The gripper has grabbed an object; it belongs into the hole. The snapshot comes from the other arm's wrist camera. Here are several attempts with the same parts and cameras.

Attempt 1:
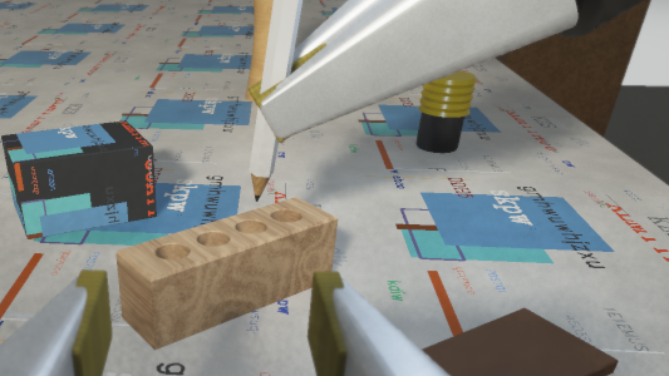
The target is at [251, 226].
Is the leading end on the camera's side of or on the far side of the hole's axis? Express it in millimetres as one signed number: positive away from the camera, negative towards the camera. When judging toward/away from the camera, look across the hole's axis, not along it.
6.7
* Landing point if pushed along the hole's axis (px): [255, 219]
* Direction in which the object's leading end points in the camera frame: [-0.10, 0.80, 0.59]

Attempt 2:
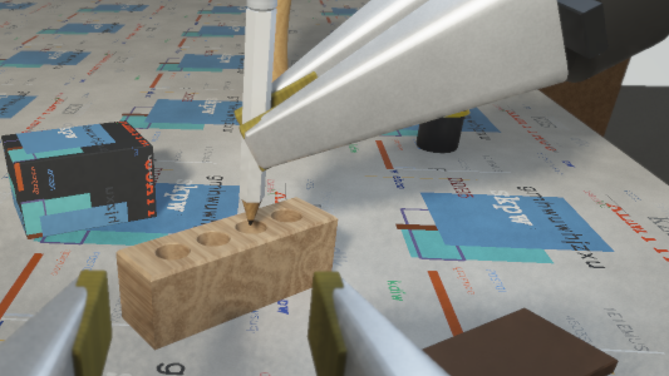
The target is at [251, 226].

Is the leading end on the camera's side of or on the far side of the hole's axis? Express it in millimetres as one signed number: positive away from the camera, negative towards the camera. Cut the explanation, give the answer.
-2.1
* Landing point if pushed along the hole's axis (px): [250, 228]
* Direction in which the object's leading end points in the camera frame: [-0.01, 0.79, 0.61]

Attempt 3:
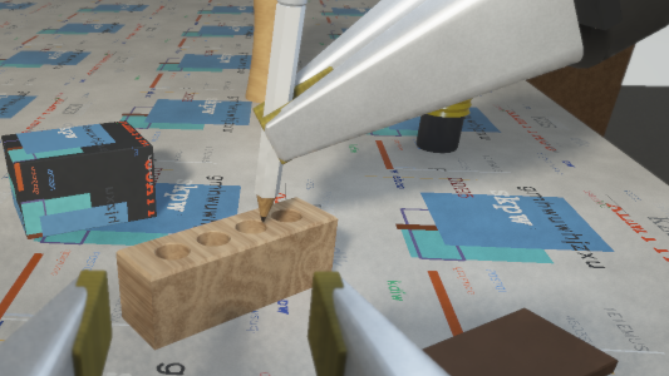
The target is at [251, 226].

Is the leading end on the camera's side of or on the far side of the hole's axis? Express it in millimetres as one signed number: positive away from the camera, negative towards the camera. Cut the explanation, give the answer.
0.7
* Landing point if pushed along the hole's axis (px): [262, 225]
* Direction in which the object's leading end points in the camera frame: [-0.07, 0.82, 0.56]

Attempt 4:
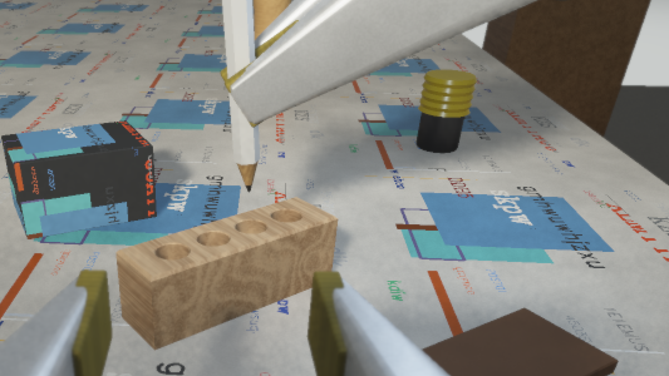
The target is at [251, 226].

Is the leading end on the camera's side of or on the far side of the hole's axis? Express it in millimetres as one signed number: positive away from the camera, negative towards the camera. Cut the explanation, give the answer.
-3.5
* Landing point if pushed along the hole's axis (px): [247, 230]
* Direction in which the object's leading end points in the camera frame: [0.09, 0.83, 0.55]

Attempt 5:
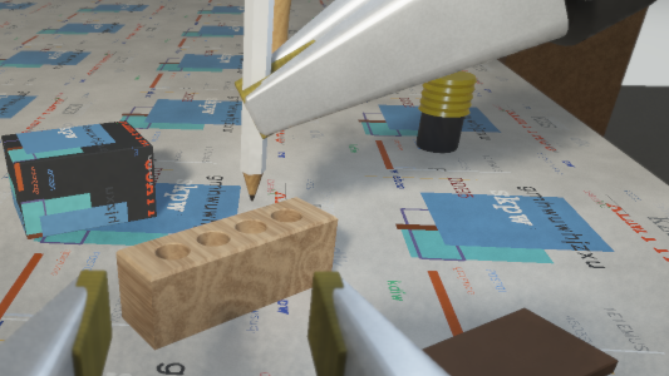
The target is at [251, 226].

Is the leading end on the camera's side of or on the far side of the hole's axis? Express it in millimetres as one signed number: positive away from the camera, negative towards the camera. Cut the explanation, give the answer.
0.0
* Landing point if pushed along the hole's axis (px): [251, 226]
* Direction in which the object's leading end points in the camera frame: [0.00, 0.84, 0.54]

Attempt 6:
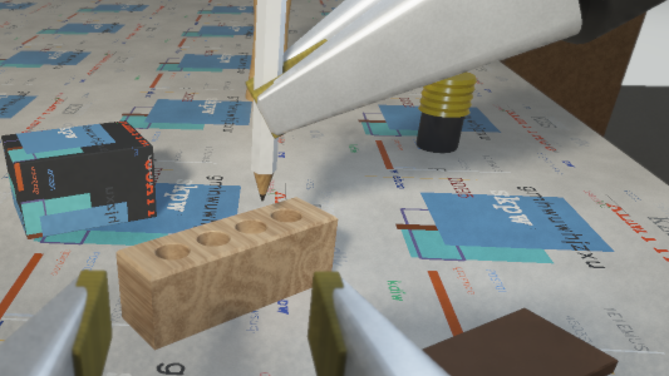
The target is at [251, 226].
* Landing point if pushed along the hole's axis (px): [261, 226]
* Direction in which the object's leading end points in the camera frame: [0.00, 0.84, 0.54]

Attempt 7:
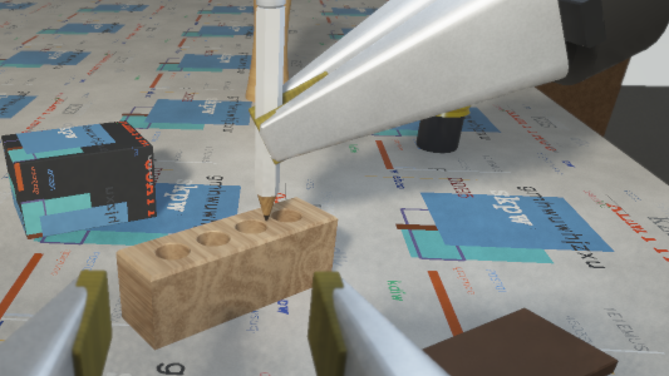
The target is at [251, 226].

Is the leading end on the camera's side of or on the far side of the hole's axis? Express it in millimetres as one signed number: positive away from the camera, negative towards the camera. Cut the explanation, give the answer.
5.5
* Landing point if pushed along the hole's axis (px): [266, 221]
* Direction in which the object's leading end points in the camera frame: [0.03, 0.83, 0.56]

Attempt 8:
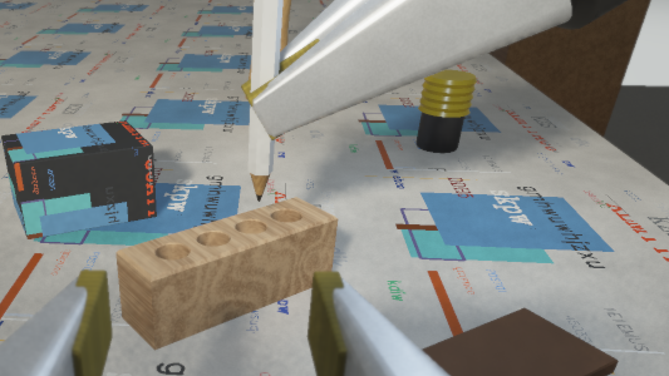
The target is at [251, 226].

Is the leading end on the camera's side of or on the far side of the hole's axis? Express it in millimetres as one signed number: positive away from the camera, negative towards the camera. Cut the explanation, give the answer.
3.7
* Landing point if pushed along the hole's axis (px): [258, 222]
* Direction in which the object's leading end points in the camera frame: [0.00, 0.83, 0.56]
